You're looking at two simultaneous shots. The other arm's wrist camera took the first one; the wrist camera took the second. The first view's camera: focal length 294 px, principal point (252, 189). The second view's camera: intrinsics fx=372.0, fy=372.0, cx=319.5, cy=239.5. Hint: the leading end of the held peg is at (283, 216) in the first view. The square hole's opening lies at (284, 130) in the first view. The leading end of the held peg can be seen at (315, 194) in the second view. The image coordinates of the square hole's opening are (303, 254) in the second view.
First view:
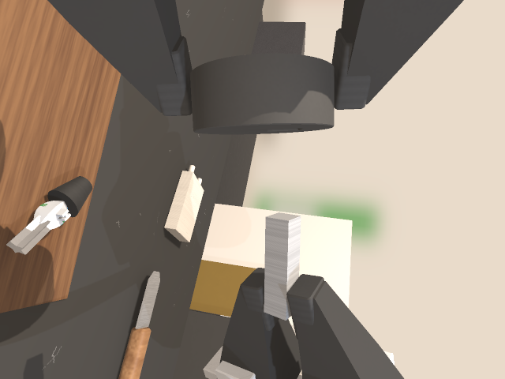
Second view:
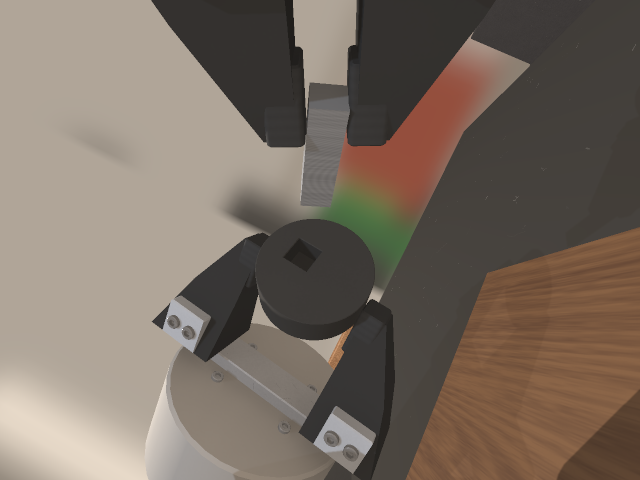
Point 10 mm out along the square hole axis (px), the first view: (284, 162)
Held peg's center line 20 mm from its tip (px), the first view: (282, 272)
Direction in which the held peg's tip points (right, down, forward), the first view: [0.01, -0.99, -0.14]
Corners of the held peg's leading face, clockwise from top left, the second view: (301, 182), (329, 184), (330, 207), (300, 205)
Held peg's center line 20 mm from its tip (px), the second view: (322, 145)
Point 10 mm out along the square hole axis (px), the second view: (303, 238)
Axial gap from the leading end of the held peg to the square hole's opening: 28.7 mm
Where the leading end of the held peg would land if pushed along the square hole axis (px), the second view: (311, 245)
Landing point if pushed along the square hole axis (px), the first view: (281, 130)
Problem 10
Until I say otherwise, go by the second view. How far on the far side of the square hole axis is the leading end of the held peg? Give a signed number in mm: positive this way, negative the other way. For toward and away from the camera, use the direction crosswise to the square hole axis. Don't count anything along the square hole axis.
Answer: 3.8
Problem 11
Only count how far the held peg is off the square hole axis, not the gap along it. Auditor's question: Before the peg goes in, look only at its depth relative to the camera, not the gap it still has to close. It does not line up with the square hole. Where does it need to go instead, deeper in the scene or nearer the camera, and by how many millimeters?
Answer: Nearer the camera, 3.8 mm
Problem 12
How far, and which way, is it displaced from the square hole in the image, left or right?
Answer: 2.8 mm right
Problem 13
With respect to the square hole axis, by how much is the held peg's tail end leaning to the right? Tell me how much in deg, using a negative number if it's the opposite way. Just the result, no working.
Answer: 2.1
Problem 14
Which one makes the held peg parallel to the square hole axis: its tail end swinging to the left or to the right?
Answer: Left
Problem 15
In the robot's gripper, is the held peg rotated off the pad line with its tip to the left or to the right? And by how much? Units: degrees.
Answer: 7.0 degrees left
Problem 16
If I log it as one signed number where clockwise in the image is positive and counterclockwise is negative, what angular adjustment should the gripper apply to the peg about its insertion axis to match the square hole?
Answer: 33.5°
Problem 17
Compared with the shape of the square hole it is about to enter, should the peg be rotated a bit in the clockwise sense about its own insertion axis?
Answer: Yes
